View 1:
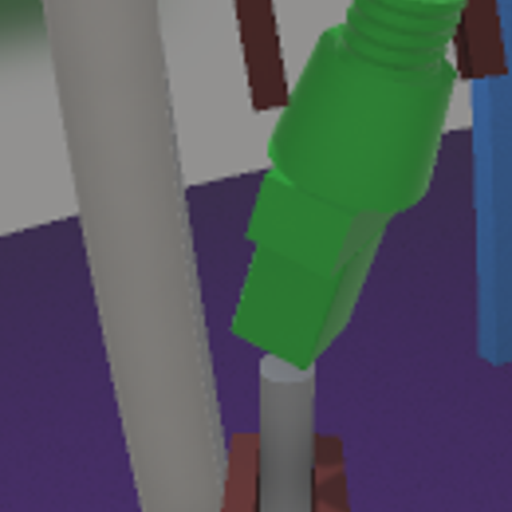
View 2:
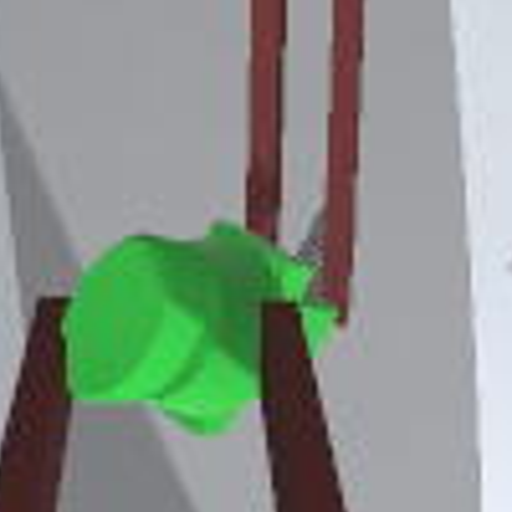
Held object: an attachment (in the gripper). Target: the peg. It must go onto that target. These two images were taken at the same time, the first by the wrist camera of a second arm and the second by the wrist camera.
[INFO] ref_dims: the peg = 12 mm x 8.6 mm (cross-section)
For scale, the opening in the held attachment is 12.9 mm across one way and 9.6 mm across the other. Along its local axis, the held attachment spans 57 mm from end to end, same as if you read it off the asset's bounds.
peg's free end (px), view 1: (287, 366)
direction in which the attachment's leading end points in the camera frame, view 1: [-0.29, 0.67, 0.68]
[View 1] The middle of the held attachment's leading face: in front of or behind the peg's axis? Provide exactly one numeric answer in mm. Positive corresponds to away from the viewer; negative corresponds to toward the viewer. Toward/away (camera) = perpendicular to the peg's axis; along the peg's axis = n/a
-3.7
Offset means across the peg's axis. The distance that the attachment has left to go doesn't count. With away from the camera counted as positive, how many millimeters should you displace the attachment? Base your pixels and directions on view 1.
3.7 mm
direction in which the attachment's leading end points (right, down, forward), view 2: [0.40, 0.02, 0.92]
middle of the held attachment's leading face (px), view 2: (281, 335)
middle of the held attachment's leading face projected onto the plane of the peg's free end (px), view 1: (289, 376)
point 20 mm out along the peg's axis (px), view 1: (289, 246)
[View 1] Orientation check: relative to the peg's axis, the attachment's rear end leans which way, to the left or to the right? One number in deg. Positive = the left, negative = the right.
-15
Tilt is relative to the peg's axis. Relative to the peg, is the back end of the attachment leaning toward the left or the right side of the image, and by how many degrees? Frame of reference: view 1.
Toward the right side, 15 degrees
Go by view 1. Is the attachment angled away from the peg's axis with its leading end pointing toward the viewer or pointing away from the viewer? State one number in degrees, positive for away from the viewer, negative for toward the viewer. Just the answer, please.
14
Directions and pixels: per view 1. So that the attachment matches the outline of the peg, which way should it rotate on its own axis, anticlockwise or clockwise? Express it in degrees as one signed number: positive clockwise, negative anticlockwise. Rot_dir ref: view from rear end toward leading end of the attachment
-24
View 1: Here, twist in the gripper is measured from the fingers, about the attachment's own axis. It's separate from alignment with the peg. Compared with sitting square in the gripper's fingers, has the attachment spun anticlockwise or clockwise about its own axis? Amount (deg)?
30° clockwise
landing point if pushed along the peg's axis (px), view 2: (286, 323)
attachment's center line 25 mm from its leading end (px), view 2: (218, 328)
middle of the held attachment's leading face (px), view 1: (290, 327)
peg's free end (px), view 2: (287, 345)
